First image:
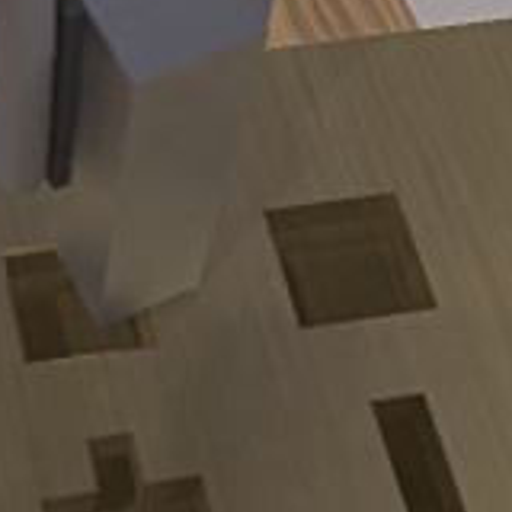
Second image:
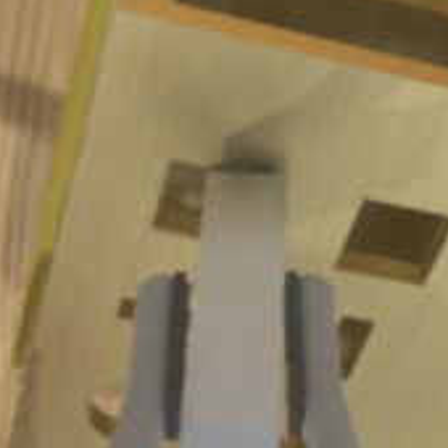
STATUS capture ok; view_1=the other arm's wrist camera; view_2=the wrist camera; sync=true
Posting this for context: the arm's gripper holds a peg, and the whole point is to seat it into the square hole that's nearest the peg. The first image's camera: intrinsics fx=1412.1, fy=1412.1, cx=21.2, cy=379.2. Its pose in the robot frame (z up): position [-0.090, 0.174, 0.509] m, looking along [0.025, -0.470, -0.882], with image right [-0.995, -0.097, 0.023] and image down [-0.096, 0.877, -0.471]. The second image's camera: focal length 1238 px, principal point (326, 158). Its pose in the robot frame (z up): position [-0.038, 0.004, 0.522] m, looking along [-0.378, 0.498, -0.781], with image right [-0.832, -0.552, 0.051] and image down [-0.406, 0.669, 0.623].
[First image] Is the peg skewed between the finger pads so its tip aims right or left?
right

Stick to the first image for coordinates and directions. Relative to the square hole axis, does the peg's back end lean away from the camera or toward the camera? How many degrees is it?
toward, 5°

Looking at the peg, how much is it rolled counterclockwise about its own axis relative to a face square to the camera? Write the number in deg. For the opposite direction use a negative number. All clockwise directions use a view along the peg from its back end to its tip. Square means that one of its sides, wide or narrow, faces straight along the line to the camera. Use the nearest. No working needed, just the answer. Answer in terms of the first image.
36

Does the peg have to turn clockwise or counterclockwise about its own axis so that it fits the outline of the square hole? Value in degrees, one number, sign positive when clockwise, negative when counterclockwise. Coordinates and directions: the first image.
15

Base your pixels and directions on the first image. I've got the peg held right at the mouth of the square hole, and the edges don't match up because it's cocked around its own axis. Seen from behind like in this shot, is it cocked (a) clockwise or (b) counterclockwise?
b

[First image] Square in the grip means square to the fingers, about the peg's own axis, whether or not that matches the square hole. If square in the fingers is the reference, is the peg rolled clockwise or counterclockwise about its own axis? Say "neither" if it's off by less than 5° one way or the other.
neither

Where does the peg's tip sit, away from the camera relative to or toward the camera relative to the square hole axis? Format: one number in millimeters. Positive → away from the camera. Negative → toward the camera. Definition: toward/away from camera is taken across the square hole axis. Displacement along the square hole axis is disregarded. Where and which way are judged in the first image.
4

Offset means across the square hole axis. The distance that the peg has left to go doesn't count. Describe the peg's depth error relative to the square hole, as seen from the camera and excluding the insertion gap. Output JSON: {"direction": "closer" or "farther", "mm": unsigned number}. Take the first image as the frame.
{"direction": "farther", "mm": 4}
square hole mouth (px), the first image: (77, 297)
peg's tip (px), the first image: (123, 262)
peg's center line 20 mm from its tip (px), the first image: (141, 152)
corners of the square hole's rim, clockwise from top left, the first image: (3, 253), (125, 236), (153, 343), (26, 362)
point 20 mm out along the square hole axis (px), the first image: (90, 174)
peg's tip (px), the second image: (247, 201)
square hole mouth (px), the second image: (206, 205)
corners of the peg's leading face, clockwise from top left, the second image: (207, 171), (288, 174), (286, 230), (208, 228)
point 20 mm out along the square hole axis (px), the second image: (202, 309)
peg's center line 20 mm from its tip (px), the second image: (239, 315)
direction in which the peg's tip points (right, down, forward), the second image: [0.00, -0.68, 0.73]
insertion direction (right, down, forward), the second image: [-0.05, -0.62, 0.78]
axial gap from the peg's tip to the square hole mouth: 1 mm
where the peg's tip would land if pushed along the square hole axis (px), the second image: (247, 197)
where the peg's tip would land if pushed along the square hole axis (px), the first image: (122, 266)
